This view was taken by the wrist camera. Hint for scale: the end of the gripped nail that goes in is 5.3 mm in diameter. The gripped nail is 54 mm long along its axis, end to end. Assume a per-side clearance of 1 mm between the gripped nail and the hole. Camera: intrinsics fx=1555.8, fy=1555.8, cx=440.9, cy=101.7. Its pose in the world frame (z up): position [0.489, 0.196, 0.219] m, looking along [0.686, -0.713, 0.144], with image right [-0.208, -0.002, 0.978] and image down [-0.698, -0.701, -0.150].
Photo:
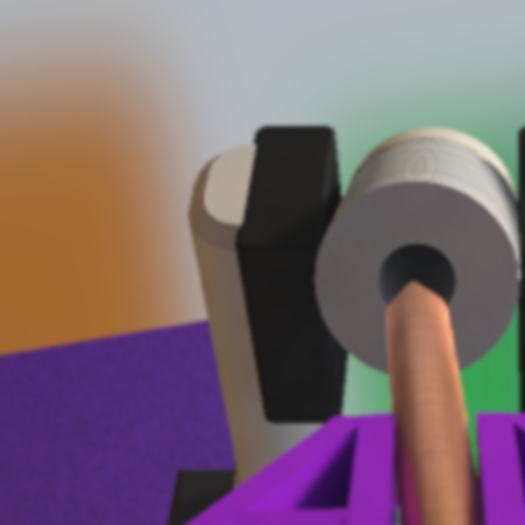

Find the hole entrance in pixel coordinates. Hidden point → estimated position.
x=417, y=281
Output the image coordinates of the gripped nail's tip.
x=412, y=285
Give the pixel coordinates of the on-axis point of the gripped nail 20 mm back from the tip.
x=424, y=379
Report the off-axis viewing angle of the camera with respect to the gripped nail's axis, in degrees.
21
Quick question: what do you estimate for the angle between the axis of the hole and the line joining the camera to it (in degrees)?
17
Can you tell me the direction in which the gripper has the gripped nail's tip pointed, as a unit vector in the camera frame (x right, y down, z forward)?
[-0.06, -0.24, 0.97]
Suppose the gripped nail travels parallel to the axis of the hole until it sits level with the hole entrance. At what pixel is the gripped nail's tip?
x=417, y=262
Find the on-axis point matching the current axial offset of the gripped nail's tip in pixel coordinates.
x=412, y=304
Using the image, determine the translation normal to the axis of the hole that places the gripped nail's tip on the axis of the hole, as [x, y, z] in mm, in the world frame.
[-1.0, -1.4, -0.3]
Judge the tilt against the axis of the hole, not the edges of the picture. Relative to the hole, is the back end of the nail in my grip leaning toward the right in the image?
Yes
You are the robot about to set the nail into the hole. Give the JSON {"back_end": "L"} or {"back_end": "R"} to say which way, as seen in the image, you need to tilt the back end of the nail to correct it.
{"back_end": "L"}
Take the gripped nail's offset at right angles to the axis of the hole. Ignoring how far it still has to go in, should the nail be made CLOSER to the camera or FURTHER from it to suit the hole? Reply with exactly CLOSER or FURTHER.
FURTHER
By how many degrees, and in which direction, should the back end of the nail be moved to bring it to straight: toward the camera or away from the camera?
3°, toward the camera
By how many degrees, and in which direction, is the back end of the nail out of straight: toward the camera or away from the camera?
3°, away from the camera
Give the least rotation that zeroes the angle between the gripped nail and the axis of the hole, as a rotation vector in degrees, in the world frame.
[-2, -5, -5]
